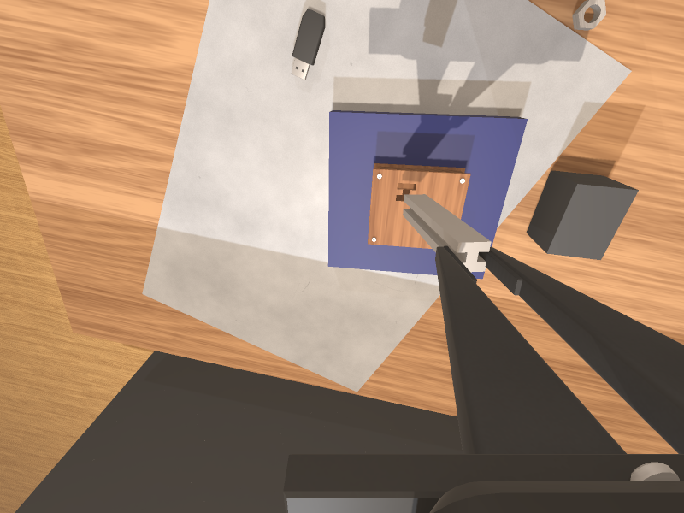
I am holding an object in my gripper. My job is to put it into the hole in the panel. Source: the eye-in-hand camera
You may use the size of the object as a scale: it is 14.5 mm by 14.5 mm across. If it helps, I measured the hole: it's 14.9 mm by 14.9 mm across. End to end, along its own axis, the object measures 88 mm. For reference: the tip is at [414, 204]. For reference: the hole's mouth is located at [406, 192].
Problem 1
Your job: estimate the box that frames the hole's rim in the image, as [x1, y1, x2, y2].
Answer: [396, 182, 416, 201]
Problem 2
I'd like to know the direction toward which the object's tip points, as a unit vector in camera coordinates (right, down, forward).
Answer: [-0.08, -0.42, 0.91]
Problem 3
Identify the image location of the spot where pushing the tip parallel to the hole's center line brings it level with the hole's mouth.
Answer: [409, 187]
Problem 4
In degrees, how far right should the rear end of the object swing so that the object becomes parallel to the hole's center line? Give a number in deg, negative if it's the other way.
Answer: -12
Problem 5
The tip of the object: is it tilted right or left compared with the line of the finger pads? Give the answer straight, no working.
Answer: Left
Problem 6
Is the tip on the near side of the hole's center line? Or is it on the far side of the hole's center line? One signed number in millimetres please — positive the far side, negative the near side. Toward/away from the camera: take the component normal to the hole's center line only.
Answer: -3
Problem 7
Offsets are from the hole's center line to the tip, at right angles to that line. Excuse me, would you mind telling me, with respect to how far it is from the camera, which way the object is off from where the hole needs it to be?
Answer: Too near the camera
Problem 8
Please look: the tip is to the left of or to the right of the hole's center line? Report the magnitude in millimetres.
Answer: 4 mm right
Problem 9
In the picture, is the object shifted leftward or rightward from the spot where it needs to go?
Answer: It's shifted rightward.
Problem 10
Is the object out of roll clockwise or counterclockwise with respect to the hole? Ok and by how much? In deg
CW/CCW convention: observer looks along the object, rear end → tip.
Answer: 2° counterclockwise
